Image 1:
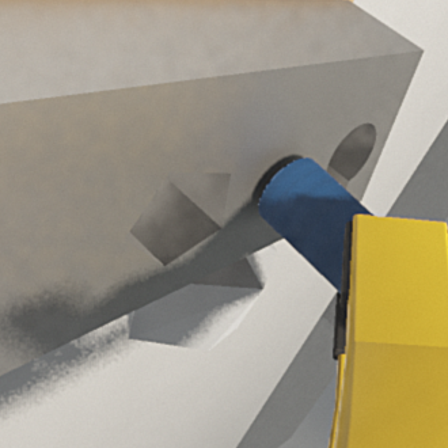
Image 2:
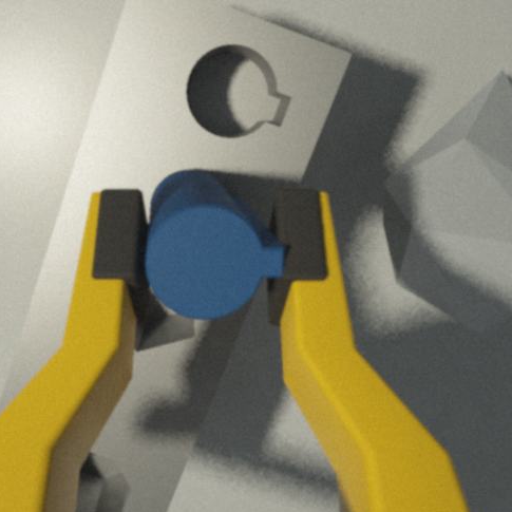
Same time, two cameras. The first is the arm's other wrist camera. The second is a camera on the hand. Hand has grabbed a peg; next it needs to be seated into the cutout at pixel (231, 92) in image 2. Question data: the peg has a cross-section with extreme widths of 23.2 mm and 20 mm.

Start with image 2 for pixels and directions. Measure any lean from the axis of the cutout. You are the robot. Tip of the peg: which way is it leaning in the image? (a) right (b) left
b
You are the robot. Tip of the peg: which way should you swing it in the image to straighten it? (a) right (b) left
a
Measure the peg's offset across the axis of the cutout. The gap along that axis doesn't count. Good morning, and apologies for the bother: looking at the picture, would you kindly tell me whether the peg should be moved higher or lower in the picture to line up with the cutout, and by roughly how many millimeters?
Higher, by 28.7 mm
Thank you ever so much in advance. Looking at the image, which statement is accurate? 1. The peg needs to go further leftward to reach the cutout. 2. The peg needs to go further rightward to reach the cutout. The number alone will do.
2
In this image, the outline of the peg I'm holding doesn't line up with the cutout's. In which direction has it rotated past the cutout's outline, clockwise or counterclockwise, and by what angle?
Counterclockwise, 20°.
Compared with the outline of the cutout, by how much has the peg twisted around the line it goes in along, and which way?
Anticlockwise, 20°.
